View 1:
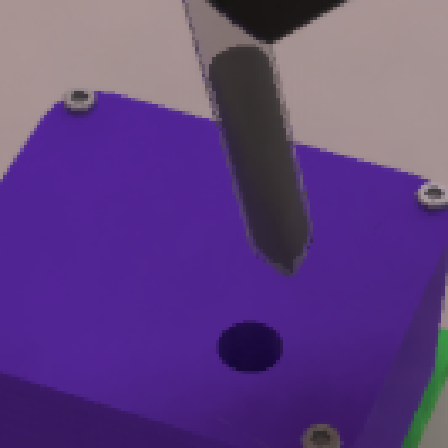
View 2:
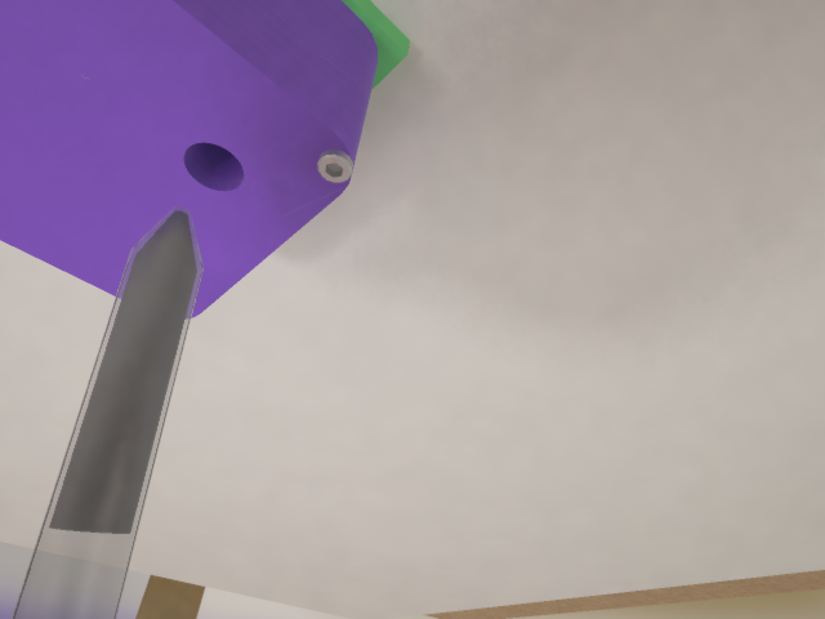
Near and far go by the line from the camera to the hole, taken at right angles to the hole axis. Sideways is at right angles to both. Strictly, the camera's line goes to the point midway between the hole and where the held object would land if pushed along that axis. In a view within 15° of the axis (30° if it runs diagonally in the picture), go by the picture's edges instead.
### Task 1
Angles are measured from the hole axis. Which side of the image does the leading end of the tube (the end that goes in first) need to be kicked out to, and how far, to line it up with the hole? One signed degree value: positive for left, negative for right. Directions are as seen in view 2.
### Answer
-8°

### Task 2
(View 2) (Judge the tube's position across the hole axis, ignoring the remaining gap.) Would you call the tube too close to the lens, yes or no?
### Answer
Yes

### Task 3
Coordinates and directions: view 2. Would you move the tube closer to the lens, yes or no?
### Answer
No

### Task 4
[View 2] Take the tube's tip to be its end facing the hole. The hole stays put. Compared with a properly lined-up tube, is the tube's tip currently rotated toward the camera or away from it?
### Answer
The tip is rotated 9° toward the camera.

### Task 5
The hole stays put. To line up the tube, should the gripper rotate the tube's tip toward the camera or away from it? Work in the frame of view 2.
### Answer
Rotate the tip 9° away from the camera.
